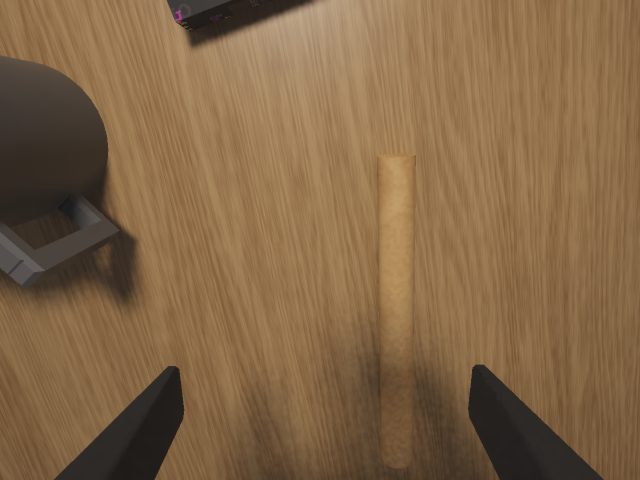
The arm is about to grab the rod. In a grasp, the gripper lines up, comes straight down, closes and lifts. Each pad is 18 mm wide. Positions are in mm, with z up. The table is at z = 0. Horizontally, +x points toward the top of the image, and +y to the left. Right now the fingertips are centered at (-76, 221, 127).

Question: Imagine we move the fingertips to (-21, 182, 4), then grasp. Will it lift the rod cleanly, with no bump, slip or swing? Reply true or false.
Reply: true

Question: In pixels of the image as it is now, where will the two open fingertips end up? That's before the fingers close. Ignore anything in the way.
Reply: (321, 156) and (474, 154)

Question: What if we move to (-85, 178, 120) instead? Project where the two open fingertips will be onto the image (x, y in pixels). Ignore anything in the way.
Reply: (334, 399) and (602, 398)

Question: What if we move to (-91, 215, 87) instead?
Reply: (236, 357) and (447, 356)

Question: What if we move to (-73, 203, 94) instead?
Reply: (260, 323) and (489, 322)

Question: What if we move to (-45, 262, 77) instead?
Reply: (110, 236) and (324, 234)

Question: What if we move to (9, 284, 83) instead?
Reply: (15, 85) and (261, 82)

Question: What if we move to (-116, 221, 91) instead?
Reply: (221, 416) and (428, 415)
